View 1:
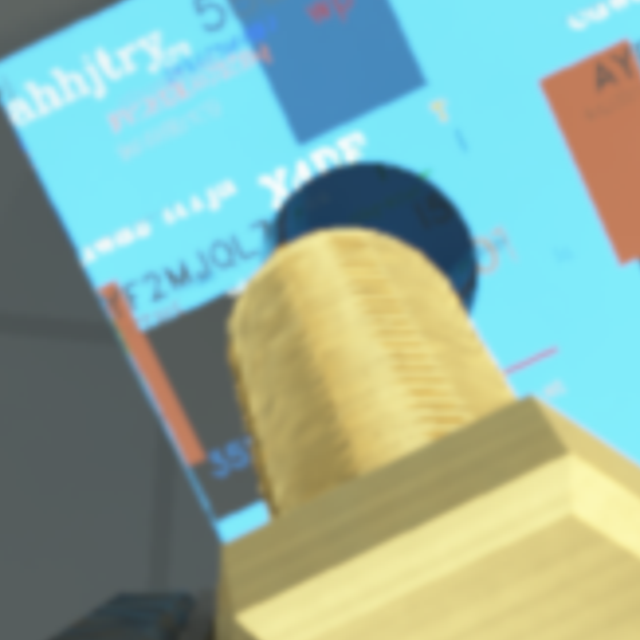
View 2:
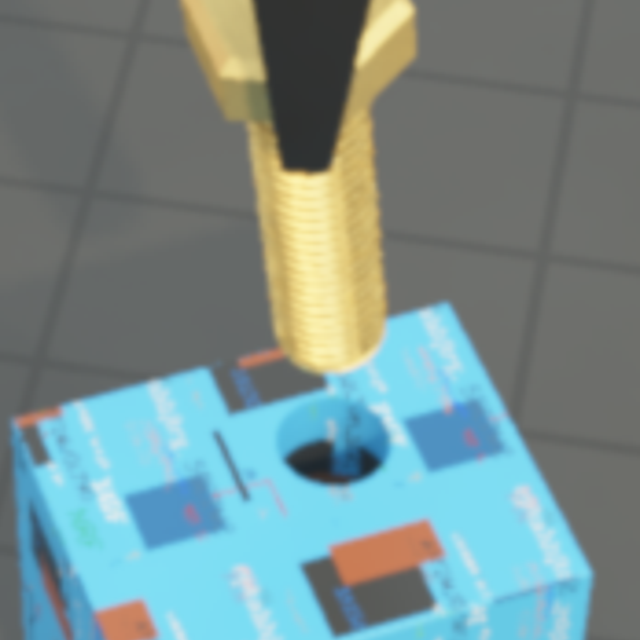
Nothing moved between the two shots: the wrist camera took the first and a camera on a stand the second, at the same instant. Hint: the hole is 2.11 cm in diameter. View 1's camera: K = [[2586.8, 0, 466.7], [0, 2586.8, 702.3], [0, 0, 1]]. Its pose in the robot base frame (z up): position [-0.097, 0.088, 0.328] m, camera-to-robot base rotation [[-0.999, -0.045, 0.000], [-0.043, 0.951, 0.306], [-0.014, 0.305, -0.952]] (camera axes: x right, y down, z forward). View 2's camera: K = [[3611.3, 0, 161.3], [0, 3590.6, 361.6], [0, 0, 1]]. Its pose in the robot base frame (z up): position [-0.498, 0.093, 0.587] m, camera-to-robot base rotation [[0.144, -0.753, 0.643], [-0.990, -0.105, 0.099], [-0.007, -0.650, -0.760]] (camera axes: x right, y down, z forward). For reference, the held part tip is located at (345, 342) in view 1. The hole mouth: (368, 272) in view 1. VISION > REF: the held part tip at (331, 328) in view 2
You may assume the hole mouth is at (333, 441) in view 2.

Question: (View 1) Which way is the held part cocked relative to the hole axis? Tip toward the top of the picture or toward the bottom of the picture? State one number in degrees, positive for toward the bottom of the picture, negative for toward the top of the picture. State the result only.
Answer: -4
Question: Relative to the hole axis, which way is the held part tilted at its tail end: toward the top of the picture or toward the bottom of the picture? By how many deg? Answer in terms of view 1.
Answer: 4° down
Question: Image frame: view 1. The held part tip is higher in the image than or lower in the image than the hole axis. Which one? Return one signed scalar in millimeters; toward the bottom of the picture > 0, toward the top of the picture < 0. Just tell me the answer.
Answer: +1.3
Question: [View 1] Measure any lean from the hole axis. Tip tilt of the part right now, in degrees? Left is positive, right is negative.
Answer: +9°
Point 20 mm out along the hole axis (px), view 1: (357, 306)
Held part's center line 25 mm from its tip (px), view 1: (378, 423)
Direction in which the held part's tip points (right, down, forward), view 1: [-0.14, -0.37, 0.92]
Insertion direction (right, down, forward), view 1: [0.01, -0.31, 0.95]
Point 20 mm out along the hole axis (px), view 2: (337, 370)
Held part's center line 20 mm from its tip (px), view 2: (324, 265)
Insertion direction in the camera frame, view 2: [0.01, 0.65, 0.76]
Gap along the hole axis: 30.6 mm
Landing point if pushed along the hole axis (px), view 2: (326, 439)
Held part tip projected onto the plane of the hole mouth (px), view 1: (364, 286)
